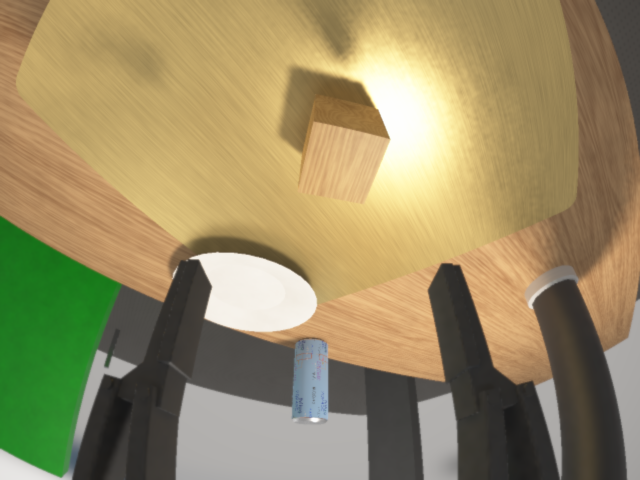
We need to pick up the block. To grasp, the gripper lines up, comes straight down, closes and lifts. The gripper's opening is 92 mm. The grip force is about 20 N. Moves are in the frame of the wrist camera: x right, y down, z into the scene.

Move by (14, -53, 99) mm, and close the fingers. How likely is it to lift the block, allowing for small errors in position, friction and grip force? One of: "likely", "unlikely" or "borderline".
unlikely

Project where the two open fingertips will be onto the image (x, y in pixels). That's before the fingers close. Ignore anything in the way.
(275, 185) and (399, 188)

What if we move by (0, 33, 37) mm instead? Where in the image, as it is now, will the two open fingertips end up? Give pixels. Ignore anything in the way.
(234, 327) and (405, 329)

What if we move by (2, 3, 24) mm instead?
(229, 273) and (419, 276)
